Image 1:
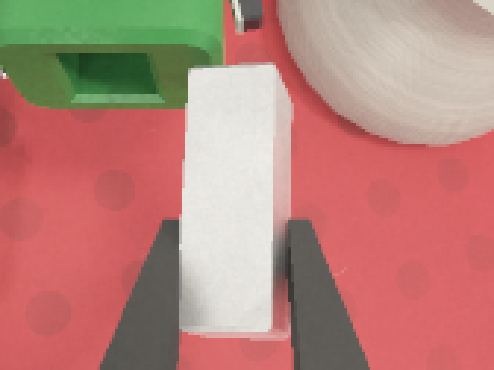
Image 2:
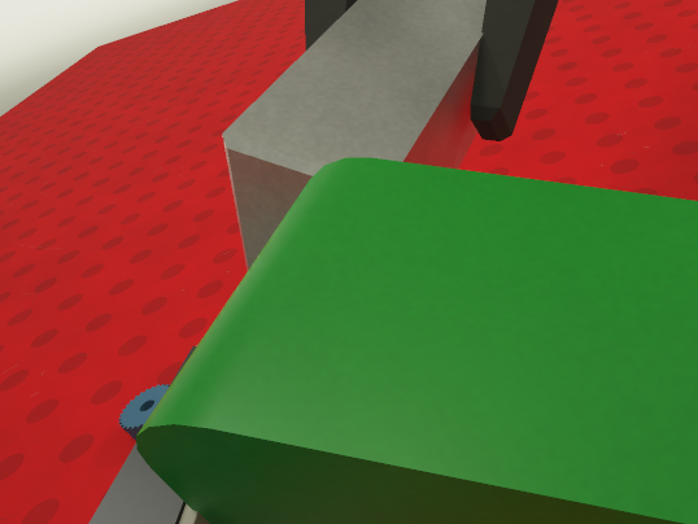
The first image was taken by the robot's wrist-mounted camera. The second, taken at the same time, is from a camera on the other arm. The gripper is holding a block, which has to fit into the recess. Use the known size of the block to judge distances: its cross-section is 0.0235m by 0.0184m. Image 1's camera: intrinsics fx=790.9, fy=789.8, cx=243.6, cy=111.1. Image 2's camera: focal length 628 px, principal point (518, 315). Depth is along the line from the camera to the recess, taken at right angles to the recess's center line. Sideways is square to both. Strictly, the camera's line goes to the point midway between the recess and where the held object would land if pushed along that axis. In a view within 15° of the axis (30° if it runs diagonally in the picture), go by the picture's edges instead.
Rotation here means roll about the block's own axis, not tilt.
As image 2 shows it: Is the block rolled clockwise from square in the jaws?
yes
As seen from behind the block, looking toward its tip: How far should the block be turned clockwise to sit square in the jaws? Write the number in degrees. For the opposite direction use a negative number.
12
